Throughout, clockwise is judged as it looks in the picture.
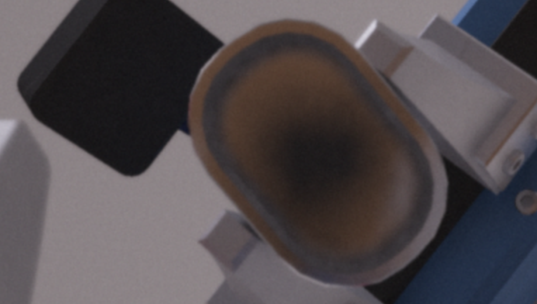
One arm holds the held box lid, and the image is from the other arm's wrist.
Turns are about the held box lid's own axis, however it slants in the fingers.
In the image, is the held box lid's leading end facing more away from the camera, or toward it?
toward
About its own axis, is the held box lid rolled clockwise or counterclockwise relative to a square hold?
clockwise
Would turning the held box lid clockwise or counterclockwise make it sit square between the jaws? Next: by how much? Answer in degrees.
counterclockwise, 12°
